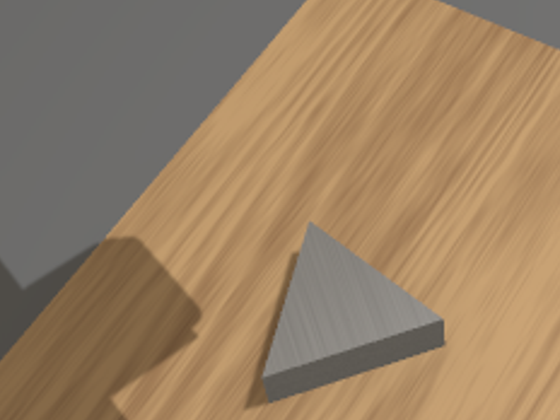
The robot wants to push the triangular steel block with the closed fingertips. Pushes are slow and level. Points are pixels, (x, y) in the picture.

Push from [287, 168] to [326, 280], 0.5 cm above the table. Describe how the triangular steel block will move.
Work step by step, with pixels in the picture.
In the picture, it goes mostly down.
The center of mass is at [340, 317]. Projected to the push's height, it's at [342, 325].
The push's line passes through the center of mass.
Pushing down, through the center of mass, slides it with almost no turn.
Answer: It slides along with almost no turn.
